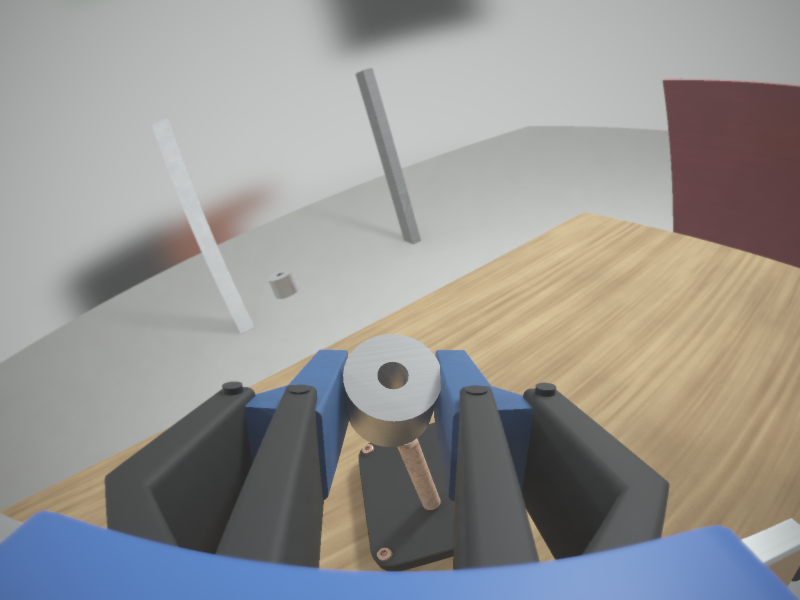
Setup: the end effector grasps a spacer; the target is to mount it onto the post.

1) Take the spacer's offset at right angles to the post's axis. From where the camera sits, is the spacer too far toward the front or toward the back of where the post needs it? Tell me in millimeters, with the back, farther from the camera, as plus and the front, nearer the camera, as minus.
-3.5 mm
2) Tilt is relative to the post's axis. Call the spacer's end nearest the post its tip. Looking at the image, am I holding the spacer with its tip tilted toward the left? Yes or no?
Yes
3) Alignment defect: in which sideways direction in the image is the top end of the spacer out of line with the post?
Right
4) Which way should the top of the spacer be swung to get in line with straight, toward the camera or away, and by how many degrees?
Away from the camera, 27.7°
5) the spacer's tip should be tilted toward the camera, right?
yes
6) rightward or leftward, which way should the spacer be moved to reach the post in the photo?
rightward
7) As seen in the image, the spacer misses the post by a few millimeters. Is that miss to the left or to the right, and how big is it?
To the left, 1.1 mm
